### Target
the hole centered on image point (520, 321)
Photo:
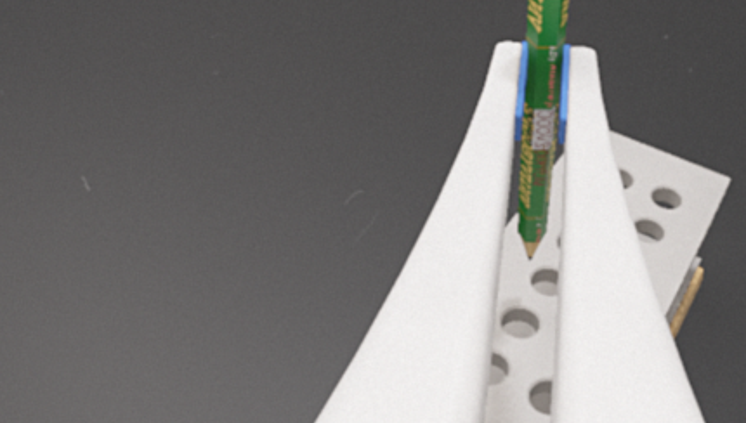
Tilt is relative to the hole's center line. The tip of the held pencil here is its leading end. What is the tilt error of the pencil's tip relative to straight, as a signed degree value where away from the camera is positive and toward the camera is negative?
+6°
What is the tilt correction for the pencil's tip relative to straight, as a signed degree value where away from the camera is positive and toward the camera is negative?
-6°
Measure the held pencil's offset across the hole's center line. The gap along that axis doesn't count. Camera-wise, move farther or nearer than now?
Nearer
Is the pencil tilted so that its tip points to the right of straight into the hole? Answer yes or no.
yes
